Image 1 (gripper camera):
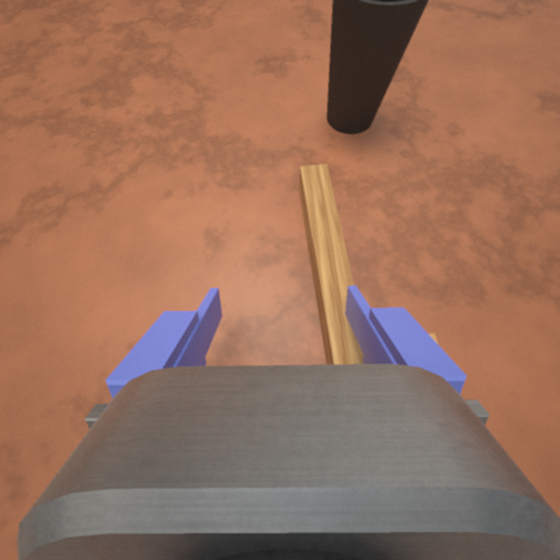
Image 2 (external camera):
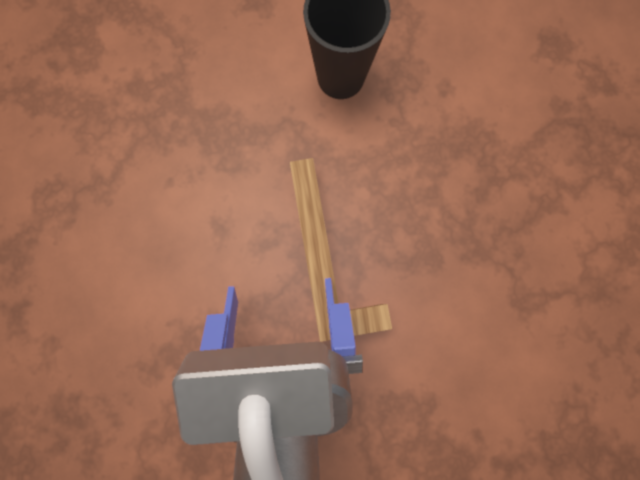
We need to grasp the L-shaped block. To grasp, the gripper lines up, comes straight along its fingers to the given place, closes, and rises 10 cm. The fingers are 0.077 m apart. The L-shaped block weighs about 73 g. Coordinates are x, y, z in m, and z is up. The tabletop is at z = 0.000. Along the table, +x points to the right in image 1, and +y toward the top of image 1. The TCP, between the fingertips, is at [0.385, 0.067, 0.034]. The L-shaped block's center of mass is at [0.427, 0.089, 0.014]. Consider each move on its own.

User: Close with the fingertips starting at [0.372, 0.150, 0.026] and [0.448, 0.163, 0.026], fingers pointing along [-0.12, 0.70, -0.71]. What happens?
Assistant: It's held firmly, and lifts cleanly.

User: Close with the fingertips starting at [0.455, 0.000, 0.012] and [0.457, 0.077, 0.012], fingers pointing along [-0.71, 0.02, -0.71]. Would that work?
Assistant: Yes

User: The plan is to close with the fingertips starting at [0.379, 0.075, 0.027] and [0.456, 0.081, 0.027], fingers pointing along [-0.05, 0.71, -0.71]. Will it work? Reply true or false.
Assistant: true

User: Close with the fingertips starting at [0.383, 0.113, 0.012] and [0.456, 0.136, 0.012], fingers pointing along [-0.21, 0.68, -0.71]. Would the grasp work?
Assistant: Yes

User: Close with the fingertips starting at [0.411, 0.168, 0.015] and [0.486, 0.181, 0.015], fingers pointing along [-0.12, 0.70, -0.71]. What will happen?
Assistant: A finger hits the L-shaped block on the way in.

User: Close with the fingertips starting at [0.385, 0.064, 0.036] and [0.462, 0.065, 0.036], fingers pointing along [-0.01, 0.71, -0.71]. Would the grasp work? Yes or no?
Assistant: No

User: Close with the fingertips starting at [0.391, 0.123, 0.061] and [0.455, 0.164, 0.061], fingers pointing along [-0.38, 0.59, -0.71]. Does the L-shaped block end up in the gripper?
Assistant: No.

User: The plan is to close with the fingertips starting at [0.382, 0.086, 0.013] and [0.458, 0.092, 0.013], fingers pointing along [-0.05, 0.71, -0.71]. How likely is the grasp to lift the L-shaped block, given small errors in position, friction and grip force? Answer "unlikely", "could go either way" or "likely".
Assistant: likely

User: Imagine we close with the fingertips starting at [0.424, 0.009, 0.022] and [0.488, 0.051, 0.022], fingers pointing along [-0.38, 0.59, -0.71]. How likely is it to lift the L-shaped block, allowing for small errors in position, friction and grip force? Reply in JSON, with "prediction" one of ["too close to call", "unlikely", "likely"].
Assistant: {"prediction": "too close to call"}
